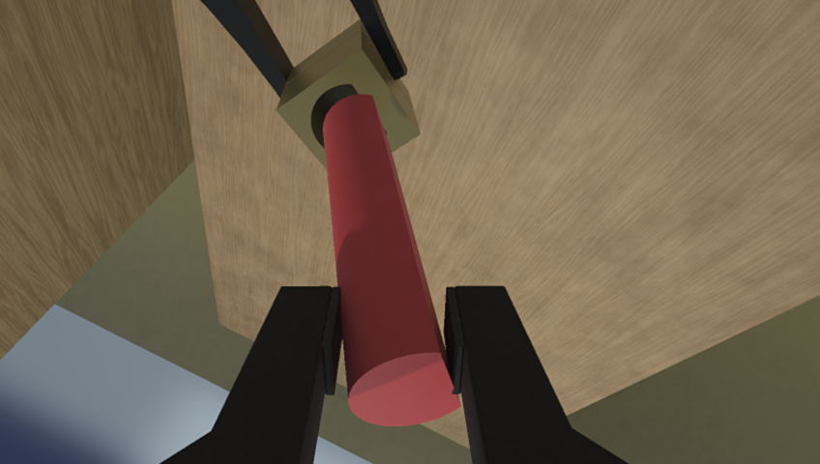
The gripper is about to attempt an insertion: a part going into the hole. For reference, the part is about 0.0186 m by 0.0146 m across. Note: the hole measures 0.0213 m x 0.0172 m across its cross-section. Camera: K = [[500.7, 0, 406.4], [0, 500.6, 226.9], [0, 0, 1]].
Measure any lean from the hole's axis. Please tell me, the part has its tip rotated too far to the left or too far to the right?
Too far to the left.

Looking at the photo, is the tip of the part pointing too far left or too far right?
It's pointing too far left.

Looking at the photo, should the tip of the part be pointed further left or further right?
It should be pointed further right.

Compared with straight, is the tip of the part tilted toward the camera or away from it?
The tip is tilted 8° toward the camera.

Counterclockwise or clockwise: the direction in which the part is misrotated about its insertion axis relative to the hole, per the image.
clockwise

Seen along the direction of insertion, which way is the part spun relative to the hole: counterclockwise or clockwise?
It's spun clockwise.

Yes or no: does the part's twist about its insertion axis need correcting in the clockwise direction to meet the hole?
No

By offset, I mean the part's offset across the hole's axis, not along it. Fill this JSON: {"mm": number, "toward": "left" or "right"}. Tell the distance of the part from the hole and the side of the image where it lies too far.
{"mm": 2.9, "toward": "right"}

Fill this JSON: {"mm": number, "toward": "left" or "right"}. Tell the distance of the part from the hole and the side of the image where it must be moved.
{"mm": 2.9, "toward": "left"}

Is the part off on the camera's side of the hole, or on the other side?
the camera's side
